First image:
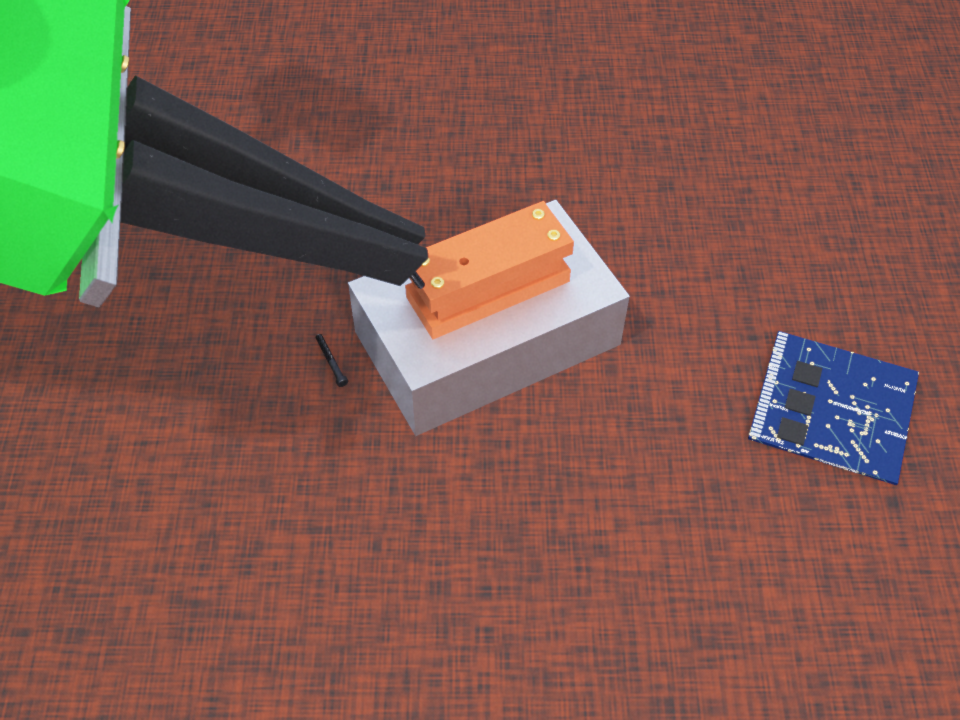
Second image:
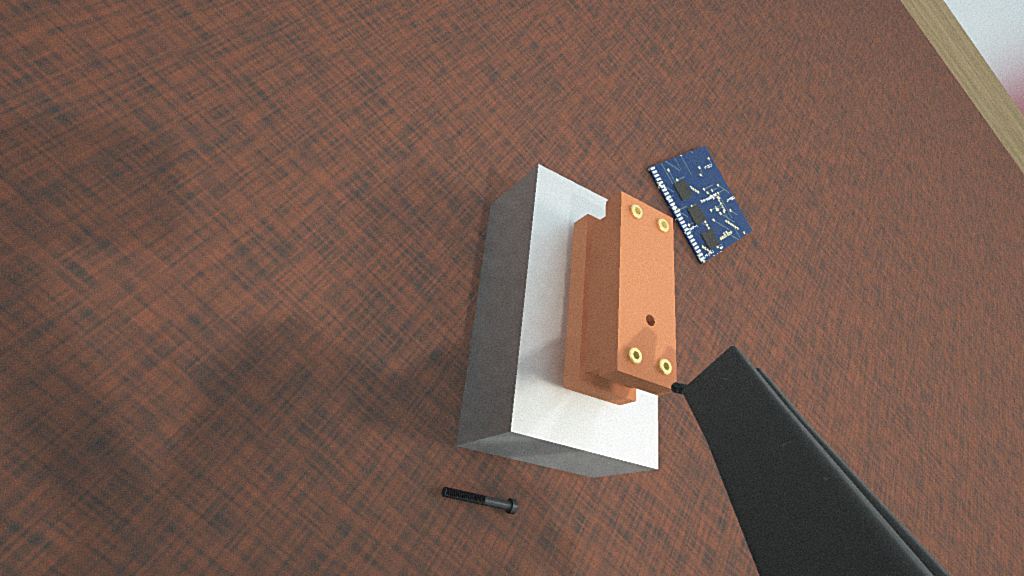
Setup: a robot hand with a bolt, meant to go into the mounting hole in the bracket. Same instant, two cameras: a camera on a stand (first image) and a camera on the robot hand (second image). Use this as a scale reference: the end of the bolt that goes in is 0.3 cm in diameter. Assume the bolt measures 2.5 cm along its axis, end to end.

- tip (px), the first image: (421,285)
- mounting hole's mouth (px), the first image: (464,261)
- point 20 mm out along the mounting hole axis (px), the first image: (463,224)
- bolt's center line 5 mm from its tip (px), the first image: (415,277)
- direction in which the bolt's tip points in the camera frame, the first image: [0.36, 0.47, 0.81]
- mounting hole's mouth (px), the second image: (650,320)
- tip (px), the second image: (675,387)
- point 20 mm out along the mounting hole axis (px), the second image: (705,298)
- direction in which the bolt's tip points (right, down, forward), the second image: [-0.39, 0.02, 0.92]
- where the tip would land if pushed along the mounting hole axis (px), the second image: (664,390)
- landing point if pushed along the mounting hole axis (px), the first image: (421,292)
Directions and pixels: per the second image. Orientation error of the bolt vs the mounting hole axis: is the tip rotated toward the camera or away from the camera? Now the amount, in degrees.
Hard to tell from this view: somewhere between 4° away and 33° away. A closer look or another angle would help.
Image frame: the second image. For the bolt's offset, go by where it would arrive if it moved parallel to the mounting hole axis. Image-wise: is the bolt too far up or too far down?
Too far down
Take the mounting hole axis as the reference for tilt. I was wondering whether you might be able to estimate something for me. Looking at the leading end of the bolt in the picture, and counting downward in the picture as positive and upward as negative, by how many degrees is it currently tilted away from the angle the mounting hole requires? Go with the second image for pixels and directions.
-15°
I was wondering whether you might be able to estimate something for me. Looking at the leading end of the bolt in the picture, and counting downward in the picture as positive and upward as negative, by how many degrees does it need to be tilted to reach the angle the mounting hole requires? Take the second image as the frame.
+15°
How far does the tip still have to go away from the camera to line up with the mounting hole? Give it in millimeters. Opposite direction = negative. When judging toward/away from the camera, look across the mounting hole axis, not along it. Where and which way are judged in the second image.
5
